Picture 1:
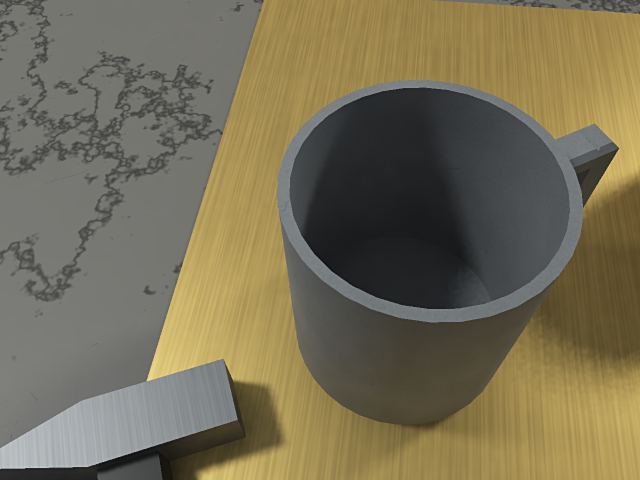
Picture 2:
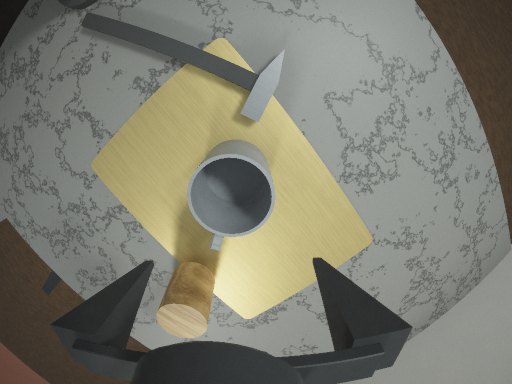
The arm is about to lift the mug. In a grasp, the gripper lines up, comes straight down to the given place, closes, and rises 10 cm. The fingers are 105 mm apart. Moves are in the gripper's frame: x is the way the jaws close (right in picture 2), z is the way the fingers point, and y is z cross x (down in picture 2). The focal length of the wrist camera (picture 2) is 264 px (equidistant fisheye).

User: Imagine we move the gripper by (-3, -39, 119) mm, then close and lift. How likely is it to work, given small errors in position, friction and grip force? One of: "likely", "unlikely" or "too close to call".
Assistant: too close to call
